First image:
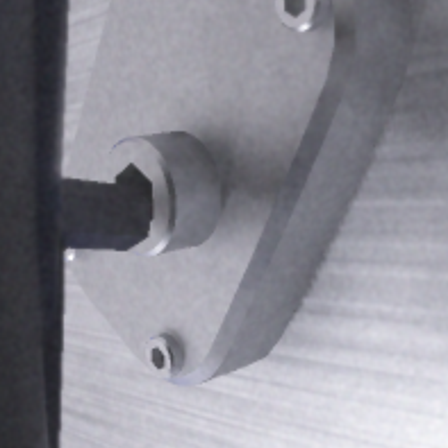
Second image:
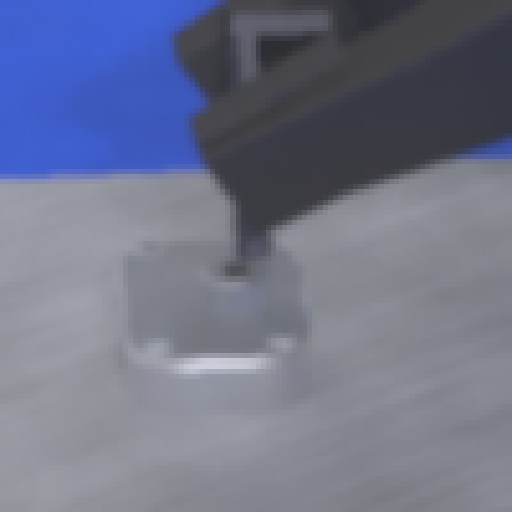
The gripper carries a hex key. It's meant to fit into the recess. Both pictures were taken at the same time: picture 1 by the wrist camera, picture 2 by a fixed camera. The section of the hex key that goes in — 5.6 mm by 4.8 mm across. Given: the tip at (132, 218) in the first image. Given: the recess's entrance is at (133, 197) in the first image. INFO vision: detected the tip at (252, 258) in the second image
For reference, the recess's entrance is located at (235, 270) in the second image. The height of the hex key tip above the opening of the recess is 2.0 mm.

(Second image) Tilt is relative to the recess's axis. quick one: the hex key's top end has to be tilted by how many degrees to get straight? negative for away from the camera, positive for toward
+16°
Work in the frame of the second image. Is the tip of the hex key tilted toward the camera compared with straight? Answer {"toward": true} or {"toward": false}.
{"toward": true}
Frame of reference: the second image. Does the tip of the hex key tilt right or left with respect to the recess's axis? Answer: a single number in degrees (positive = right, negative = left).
0
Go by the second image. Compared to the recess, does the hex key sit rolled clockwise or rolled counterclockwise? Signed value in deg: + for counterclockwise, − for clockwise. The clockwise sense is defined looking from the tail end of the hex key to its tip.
+3
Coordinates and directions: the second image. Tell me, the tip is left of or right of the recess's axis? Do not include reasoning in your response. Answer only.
right
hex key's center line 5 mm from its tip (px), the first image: (89, 214)
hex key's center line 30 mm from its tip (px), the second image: (246, 68)
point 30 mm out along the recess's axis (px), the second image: (231, 92)
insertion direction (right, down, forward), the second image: [0.04, 0.94, 0.34]
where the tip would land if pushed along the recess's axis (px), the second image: (252, 270)
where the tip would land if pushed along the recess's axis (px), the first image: (150, 215)
